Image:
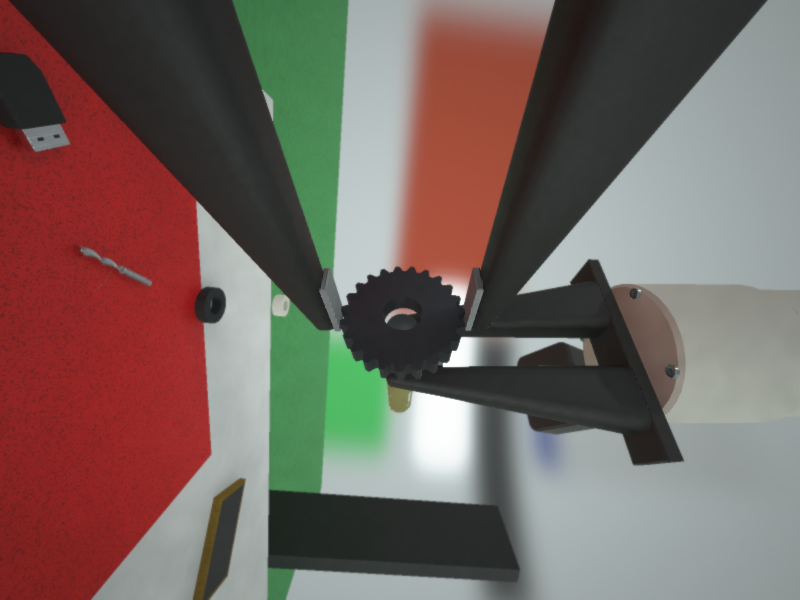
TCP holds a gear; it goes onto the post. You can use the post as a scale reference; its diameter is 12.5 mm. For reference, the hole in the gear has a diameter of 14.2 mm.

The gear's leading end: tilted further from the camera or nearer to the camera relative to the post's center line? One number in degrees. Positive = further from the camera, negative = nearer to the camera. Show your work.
If it were straight, the gear would be seen about 27° from end-on
It's seen about 31° from end-on
Its rear end leans 31 - 27 = 4° further from the camera, so its leading end points nearer to the camera
Answer: -4
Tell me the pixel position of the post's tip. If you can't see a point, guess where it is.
(402, 327)
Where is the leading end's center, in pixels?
(403, 323)
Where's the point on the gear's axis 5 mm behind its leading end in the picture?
(402, 316)
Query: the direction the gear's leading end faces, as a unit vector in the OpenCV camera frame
[0.00, 0.58, 0.81]
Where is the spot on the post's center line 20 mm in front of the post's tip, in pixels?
(403, 300)
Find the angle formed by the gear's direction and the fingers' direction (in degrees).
0 deg
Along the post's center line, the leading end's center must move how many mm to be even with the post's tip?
3.2 mm
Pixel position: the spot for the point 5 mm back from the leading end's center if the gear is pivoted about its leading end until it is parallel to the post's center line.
(403, 317)
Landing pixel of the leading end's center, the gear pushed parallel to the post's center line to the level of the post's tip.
(403, 327)
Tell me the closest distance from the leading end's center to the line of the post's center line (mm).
0.3 mm
